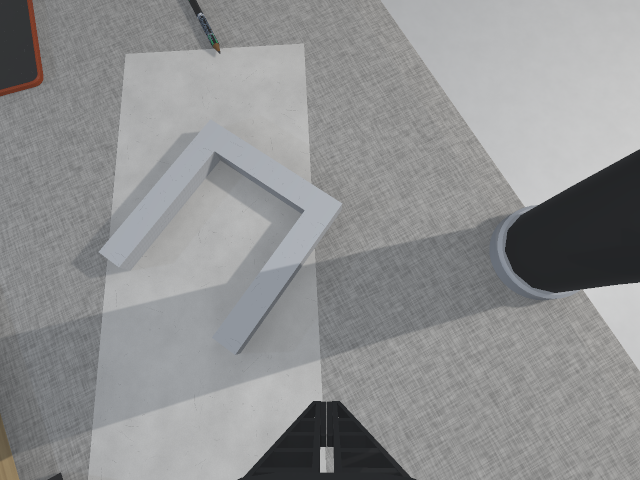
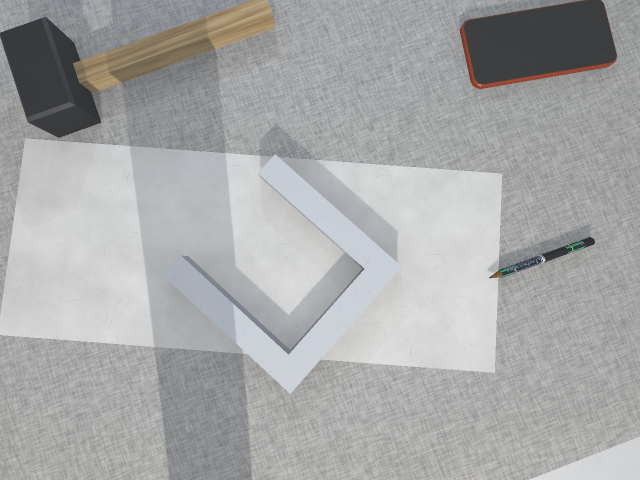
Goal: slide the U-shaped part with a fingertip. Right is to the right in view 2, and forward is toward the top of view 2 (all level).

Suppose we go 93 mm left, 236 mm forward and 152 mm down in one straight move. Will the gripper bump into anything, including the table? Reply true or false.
true
